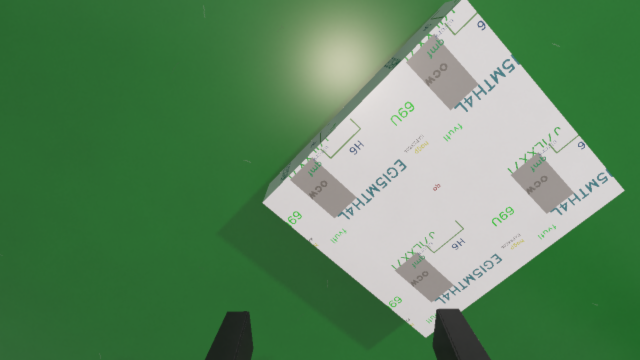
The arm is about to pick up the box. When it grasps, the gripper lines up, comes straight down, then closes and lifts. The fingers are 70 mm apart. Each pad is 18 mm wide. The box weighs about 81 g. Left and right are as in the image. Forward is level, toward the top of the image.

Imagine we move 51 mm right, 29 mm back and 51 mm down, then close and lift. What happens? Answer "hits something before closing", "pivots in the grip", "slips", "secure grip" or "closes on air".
slips

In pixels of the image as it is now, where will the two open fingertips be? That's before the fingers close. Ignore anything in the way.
(366, 303) and (497, 301)

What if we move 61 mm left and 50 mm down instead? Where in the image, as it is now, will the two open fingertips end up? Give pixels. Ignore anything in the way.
(149, 258) and (286, 256)

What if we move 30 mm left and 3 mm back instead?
(173, 335) and (354, 333)

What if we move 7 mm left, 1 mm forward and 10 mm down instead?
(239, 310) and (411, 307)

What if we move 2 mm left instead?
(246, 330) and (429, 327)
